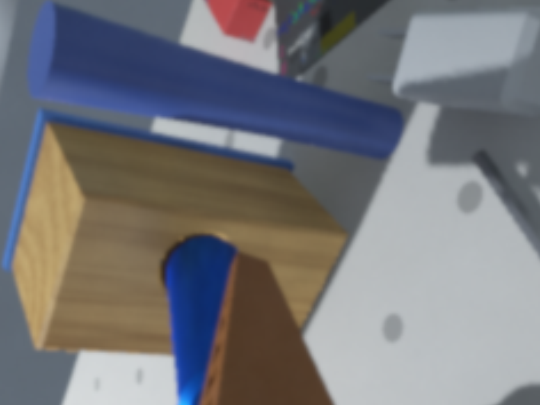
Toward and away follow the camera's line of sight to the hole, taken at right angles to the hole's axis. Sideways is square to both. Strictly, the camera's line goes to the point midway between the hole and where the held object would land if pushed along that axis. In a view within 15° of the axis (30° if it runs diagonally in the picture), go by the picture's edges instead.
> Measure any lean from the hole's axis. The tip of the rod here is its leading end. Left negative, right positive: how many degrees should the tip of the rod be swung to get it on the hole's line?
-8°
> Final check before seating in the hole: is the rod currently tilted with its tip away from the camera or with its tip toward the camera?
It is tilted with its tip 18° away from the camera.
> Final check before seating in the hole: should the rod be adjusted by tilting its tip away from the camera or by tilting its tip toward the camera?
It should be adjusted by tilting its tip 18° toward the camera.
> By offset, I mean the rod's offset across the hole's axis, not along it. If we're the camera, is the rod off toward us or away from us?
toward us
